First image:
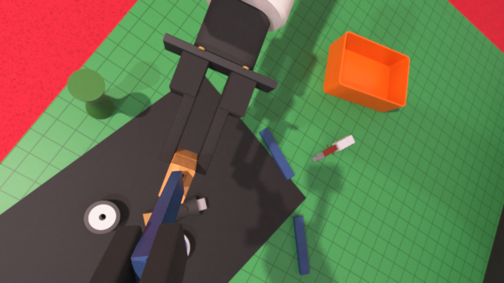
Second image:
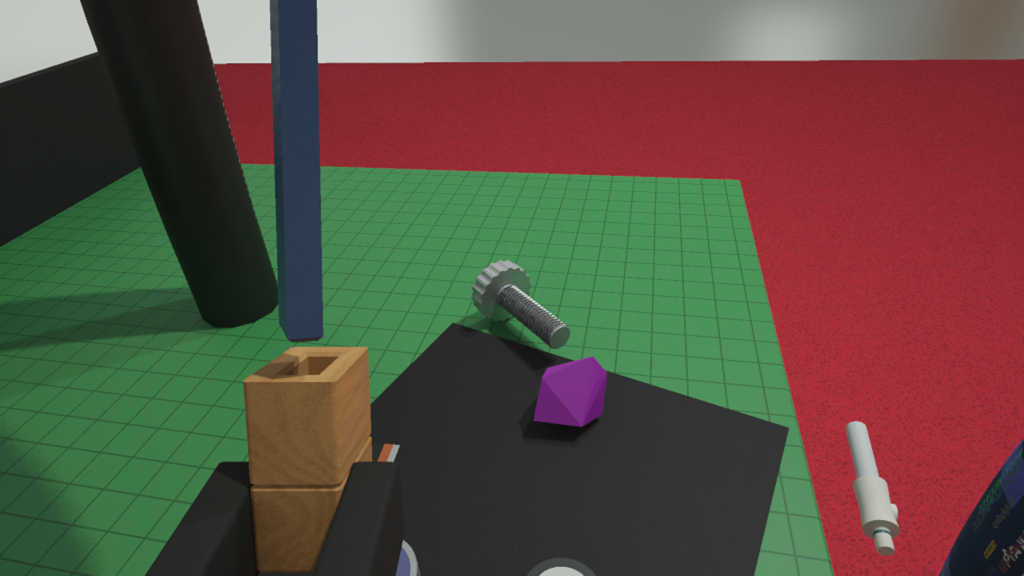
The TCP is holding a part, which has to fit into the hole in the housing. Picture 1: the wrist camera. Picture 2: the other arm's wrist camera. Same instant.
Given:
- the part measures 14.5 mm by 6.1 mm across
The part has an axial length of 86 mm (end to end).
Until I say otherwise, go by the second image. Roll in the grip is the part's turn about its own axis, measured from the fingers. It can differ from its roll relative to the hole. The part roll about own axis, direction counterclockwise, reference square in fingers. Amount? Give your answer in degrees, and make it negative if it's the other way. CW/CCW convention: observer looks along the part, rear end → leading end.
1

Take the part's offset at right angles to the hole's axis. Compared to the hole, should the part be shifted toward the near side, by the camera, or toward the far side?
Toward the far side, 5 mm.

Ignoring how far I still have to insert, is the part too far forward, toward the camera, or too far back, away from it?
It's too far forward.

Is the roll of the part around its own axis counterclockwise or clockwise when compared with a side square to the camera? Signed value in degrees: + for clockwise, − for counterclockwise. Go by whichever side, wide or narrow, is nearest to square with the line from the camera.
-7

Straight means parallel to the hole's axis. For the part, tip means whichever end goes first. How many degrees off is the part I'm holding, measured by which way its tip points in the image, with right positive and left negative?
-2°

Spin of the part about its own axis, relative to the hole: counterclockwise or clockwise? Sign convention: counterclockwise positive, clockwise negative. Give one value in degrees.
26
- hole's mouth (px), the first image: (176, 183)
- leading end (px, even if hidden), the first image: (178, 181)
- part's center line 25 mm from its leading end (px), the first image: (171, 198)
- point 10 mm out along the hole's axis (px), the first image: (174, 190)
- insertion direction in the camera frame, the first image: [-0.12, -0.26, 0.96]
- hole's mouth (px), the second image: (311, 362)
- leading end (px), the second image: (300, 334)
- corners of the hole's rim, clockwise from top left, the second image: (280, 373), (307, 352), (339, 352), (316, 373)
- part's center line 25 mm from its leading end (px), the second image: (296, 199)
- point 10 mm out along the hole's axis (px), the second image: (309, 313)
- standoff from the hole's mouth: 7 mm
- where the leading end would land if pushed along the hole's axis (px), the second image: (302, 370)
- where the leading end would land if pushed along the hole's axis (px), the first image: (179, 176)
